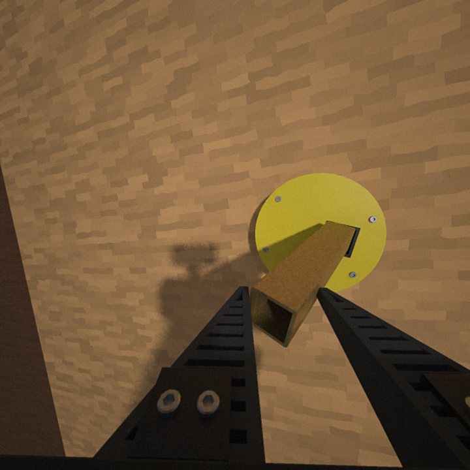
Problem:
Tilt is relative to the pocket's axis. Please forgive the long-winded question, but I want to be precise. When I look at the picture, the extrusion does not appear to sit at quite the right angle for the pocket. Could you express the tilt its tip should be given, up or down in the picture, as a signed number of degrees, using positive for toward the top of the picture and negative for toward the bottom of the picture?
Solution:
-12°

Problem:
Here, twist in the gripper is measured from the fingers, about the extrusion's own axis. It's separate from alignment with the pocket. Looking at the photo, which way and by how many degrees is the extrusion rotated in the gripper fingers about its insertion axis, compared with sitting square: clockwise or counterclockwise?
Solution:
clockwise, 6°

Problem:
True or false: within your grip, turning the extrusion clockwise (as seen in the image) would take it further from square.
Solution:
True

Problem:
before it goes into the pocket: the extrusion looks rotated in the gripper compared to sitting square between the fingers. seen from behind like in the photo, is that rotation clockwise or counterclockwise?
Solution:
clockwise

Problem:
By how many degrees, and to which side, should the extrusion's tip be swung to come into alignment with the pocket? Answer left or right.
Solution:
21 degrees, left

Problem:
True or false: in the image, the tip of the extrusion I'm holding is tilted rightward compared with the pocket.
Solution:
True

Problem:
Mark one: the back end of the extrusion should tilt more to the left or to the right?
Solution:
right

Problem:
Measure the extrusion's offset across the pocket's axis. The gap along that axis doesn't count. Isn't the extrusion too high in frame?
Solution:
Yes

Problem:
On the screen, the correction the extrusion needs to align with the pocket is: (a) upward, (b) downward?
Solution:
(b) downward

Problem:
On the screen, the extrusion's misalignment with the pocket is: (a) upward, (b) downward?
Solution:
(a) upward

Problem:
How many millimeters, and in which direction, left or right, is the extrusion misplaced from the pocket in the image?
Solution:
2.8 mm, left

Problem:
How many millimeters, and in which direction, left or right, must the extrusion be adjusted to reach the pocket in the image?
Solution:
2.8 mm, right
